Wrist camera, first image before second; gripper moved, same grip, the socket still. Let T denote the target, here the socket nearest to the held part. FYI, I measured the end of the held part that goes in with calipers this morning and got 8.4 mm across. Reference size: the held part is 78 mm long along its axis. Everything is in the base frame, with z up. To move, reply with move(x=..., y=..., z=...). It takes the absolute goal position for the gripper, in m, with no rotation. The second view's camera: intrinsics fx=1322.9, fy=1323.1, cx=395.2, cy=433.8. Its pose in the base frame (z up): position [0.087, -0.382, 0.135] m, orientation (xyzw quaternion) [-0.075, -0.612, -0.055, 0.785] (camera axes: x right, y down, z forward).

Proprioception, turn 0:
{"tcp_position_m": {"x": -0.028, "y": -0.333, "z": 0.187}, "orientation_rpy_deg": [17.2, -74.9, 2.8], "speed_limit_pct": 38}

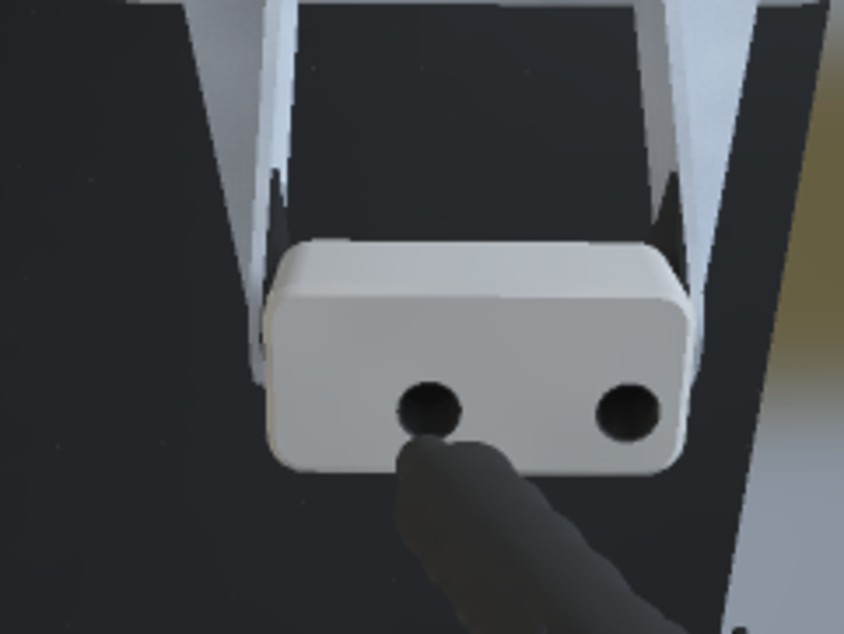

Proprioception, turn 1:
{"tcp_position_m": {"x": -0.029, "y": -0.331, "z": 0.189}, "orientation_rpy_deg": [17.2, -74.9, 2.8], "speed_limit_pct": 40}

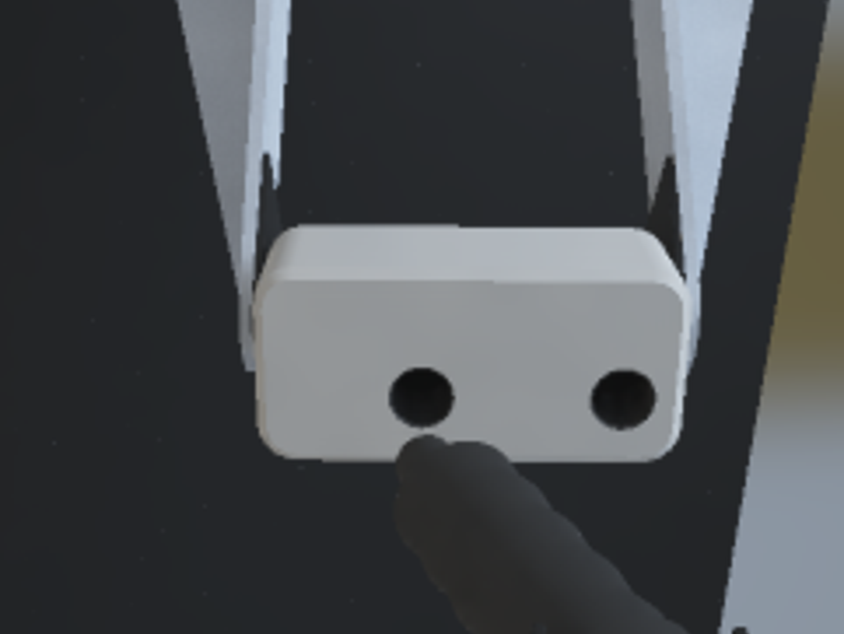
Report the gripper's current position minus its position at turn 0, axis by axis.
{"x": -0.001, "y": 0.002, "z": 0.002}
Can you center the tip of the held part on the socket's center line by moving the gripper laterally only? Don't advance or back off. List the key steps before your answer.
Now at {"x": -0.029, "y": -0.331, "z": 0.189}
Move by {"x": 0.001, "y": -0.004, "z": 0.000}
x: -0.029 + 0.001 = -0.028
y: -0.331 - 0.004 = -0.335
z: 0.189 + 0.000 = 0.189
Answer: move(x=-0.028, y=-0.335, z=0.189)
